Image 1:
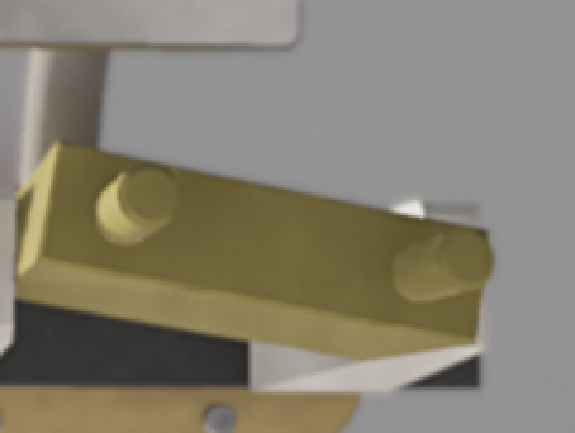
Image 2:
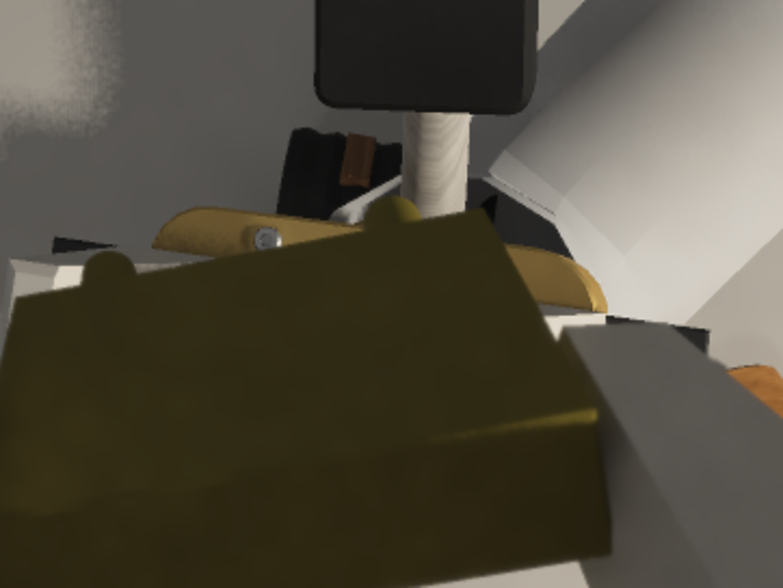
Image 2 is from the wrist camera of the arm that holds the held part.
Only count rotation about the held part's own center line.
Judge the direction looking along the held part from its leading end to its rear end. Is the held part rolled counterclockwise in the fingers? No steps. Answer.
no
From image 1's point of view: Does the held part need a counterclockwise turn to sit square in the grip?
yes
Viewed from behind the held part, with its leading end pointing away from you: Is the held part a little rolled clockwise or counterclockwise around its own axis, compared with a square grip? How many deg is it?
9.2 degrees counterclockwise
